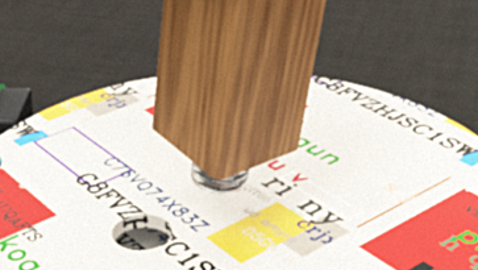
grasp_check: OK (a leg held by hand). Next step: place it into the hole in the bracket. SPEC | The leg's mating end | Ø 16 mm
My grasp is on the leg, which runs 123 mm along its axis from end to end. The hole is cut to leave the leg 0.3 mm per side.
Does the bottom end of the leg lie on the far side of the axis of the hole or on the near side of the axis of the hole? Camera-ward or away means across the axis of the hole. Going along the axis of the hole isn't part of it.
far side
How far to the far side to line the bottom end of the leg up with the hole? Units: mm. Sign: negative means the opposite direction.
-6.2
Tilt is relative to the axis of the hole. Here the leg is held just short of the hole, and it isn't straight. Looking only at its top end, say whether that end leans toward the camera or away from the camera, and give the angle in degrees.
Toward the camera, 3°
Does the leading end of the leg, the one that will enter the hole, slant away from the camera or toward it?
away
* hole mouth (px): (142, 231)
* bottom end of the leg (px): (219, 178)
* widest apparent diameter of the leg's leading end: 54 px
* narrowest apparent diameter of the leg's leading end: 31 px
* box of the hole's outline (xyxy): [111, 214, 172, 250]
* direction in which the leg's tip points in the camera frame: [-0.08, 0.79, 0.61]
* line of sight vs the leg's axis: 55°
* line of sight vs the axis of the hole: 54°
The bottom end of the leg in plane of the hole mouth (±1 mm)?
no
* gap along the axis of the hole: 12.3 mm
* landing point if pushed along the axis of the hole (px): (219, 215)
